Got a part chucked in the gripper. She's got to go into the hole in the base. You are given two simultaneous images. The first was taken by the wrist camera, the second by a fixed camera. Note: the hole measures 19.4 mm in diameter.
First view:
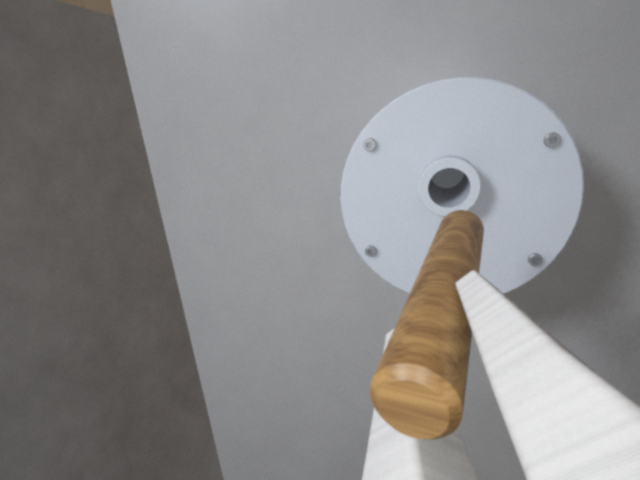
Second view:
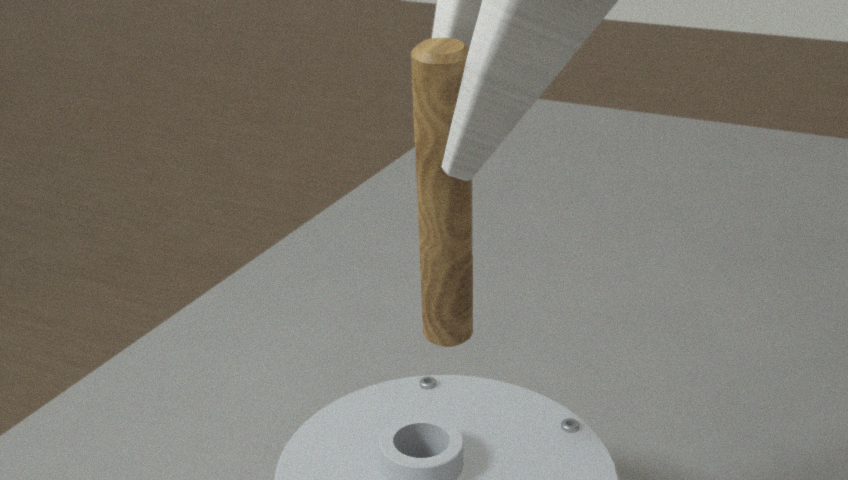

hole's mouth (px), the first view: (448, 188)
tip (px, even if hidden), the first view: (461, 228)
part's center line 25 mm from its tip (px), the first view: (455, 252)
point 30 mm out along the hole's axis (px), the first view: (450, 202)
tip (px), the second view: (448, 335)
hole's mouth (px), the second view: (421, 440)
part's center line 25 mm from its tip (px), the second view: (446, 271)
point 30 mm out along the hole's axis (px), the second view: (421, 365)
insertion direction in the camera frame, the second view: [0.00, 0.91, 0.42]
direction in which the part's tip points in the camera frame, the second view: [0.03, 0.84, 0.54]
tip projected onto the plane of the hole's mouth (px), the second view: (446, 439)
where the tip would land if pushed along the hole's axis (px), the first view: (456, 203)
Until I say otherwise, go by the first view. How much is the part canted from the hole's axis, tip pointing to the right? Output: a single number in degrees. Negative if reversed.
+7
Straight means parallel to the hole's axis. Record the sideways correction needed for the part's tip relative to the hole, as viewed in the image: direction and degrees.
Left, 7°
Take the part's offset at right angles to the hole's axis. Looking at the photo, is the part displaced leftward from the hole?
No
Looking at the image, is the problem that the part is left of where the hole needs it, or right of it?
It's right of it.
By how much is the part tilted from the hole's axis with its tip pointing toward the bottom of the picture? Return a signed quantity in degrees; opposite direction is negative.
-2
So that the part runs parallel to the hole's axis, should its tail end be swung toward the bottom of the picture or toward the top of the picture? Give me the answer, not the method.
up
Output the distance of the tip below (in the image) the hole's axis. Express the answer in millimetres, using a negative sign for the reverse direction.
+7.3
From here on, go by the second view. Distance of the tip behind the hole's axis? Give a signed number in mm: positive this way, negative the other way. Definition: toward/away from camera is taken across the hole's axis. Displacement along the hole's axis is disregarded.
+0.2
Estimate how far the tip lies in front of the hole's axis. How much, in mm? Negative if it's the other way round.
-0.2
